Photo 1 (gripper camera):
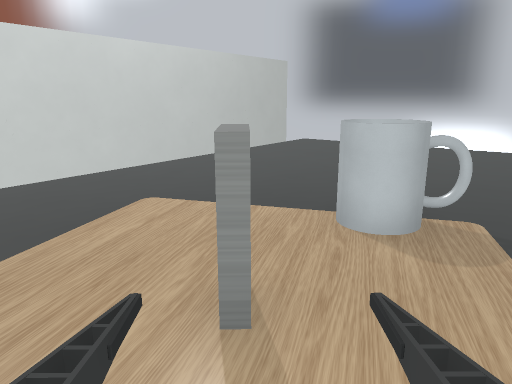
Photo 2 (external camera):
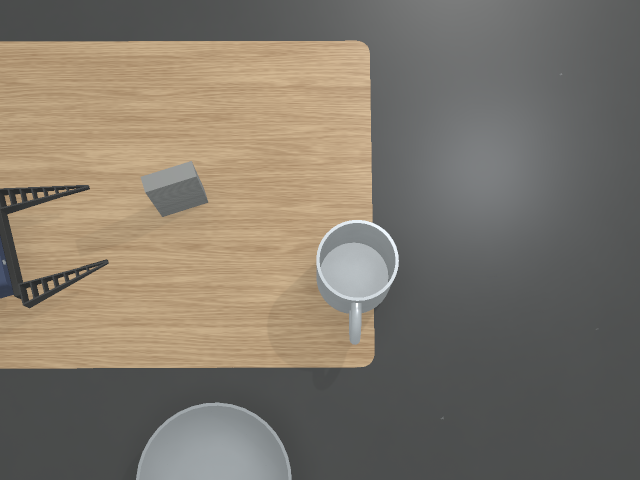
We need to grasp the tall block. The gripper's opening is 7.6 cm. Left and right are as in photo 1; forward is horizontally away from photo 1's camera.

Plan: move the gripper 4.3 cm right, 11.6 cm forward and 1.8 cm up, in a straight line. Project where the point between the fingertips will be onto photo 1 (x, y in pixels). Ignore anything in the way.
(325, 176)

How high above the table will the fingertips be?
6.9 cm

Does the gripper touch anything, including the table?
Yes.

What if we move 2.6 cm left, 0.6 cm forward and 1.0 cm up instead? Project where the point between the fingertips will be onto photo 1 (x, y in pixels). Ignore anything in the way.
(179, 264)

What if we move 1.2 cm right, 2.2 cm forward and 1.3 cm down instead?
(286, 299)

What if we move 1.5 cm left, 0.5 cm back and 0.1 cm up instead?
(207, 303)

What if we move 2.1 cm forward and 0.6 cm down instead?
(256, 286)

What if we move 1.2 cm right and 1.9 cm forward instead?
(285, 273)

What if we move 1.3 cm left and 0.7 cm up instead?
(216, 280)

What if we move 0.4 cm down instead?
(255, 309)

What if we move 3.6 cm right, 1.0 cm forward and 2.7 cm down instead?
(352, 350)
